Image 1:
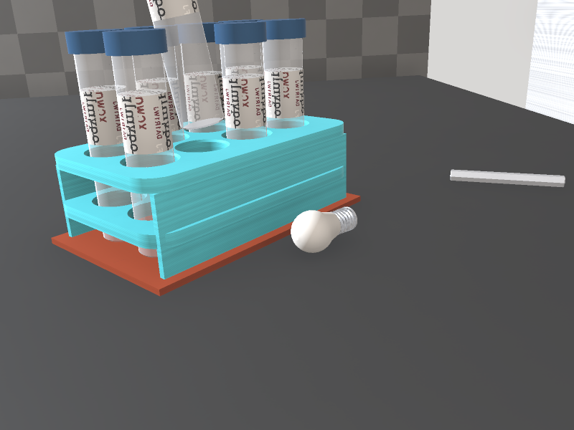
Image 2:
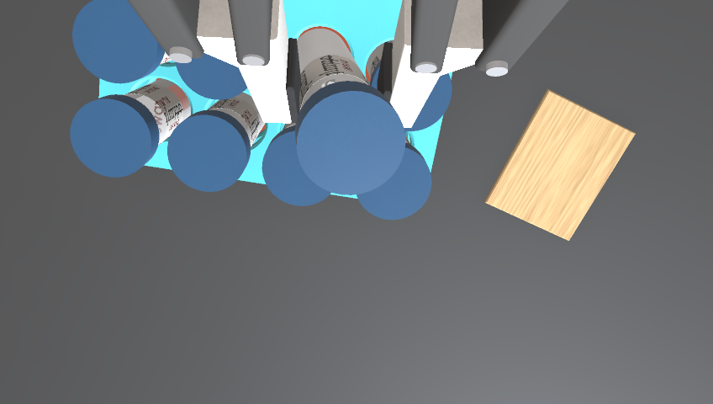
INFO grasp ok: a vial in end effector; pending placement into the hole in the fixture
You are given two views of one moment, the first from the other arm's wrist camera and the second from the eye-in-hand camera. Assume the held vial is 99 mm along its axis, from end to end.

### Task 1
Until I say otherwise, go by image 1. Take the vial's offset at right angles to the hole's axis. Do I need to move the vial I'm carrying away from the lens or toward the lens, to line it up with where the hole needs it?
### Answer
I need to move it away from the lens.
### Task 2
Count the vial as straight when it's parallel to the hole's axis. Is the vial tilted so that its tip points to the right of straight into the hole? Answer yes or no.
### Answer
yes
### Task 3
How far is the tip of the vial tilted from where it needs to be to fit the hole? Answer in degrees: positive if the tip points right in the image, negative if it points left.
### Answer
+9°
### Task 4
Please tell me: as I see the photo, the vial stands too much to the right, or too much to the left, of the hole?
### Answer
Too much to the right
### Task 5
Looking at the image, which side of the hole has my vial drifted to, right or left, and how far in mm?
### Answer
Right, 1 mm
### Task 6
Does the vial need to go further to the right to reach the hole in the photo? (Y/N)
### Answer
N
